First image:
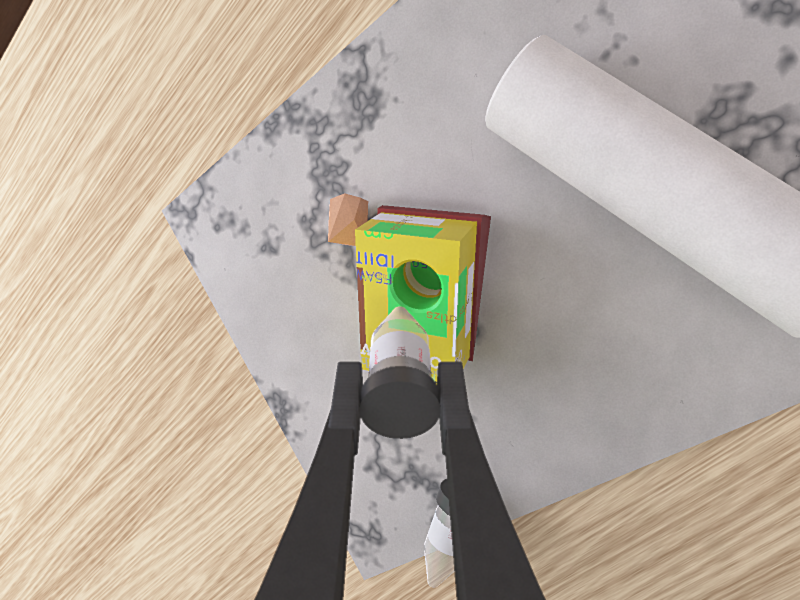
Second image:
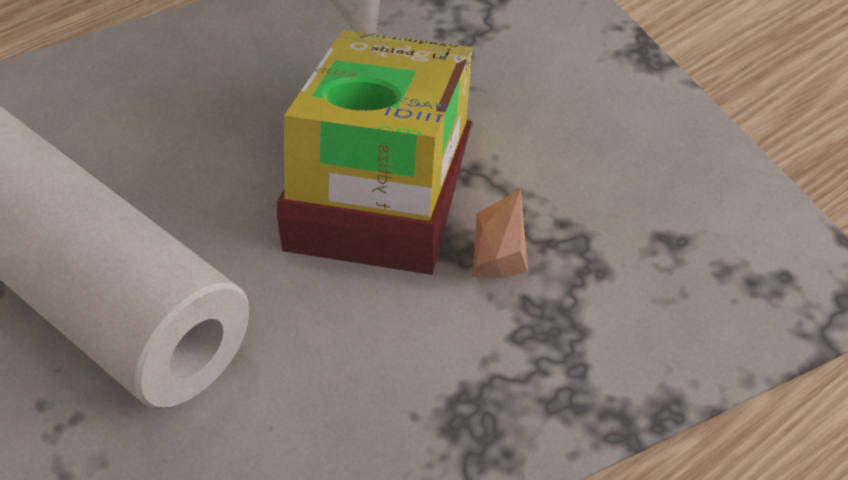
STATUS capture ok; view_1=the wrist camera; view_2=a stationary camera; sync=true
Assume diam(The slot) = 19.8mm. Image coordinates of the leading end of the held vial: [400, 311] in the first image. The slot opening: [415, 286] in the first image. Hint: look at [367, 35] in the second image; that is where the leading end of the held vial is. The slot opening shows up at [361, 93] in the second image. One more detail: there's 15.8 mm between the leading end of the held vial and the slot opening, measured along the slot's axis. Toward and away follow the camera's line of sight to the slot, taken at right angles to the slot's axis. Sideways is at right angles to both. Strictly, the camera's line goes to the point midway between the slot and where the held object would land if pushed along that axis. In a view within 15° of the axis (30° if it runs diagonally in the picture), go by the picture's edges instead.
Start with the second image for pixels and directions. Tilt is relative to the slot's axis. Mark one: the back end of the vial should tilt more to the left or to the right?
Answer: right

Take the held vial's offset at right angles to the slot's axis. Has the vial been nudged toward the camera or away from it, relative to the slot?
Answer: Away from it

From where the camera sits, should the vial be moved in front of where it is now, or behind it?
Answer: in front

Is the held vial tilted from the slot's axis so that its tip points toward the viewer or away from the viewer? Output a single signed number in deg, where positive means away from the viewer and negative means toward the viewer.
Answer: -14

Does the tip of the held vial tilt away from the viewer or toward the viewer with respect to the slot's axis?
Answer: Toward
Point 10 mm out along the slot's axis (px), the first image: [406, 297]
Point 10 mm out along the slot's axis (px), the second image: [362, 59]
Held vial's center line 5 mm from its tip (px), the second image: [362, 17]
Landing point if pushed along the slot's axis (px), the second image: [365, 88]
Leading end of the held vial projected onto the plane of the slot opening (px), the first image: [414, 294]
